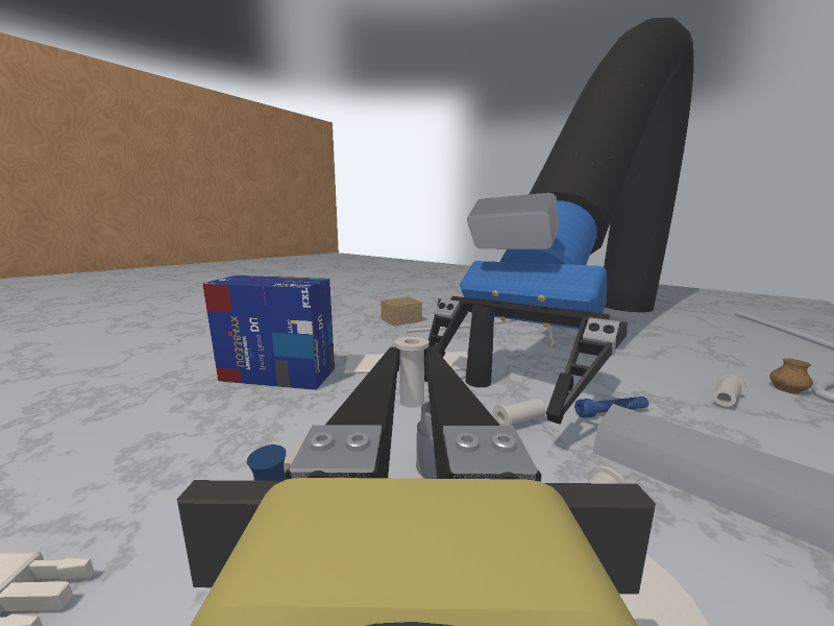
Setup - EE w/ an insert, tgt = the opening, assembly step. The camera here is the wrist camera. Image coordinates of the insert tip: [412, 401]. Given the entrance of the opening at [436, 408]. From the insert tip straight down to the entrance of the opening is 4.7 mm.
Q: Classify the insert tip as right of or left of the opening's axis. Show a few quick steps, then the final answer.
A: Tip at [412, 401], opening at [436, 408]
Gap along the axis ≈ 4.7 mm
Pushed straight in, it lands at [412, 410]
Its miss has a component of 24.5 px left
Scale that way ≈ 1.95 px/mm
Offset = 24.5 / 1.95 = 12.6 mm
Answer: left

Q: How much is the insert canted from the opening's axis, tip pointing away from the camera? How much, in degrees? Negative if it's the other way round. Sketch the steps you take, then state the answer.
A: Tip at [412, 401]
30 mm back along its center line: [412, 345]
If it were straight, that would be at [412, 346]
The difference has a component of 1.1 px away from the camera
At about 0.74 px/mm, that's 1.1 / 0.74 = 1.5 mm
Its top leans asin(1.5 / 30) = 3° that way, so its tip points towards the camera
Answer: -3

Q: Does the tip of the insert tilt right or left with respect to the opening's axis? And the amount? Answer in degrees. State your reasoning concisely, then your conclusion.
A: Tip at [412, 401]
30 mm back along its center line: [412, 345]
If it were straight, that would be at [412, 346]
The difference has a component of 1.0 px left
At about 2.06 px/mm, that's 1.0 / 2.06 = 0.5 mm
Its top leans asin(0.5 / 30) = 1° that way, so its tip points right
Answer: 1° right

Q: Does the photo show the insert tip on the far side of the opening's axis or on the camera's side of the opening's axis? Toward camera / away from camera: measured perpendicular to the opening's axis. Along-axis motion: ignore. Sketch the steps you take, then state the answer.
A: Tip at [412, 401], opening at [436, 408]
Gap along the axis ≈ 4.7 mm
Pushed straight in, it lands at [412, 410]
Its miss has a component of 2.9 px towards the camera
Scale that way ≈ 1.05 px/mm
Offset = 2.9 / 1.05 = 2.8 mm
Answer: camera's side

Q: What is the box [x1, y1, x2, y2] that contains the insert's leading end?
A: [400, 396, 424, 407]

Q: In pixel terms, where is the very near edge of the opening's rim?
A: [436, 414]

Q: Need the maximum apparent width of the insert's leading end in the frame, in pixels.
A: 24

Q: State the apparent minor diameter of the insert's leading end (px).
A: 11

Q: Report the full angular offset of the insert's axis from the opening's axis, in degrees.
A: 3

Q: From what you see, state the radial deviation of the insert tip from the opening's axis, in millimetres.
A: 12.9
